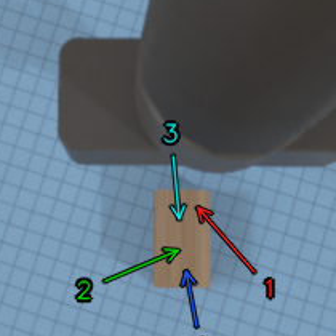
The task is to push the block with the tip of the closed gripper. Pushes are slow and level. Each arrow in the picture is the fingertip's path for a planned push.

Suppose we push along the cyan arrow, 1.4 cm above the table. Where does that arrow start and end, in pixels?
From (173, 155) to (179, 218)

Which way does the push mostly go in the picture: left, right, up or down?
down

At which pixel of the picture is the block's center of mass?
(180, 238)

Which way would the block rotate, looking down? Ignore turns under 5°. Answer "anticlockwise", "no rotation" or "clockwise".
no rotation
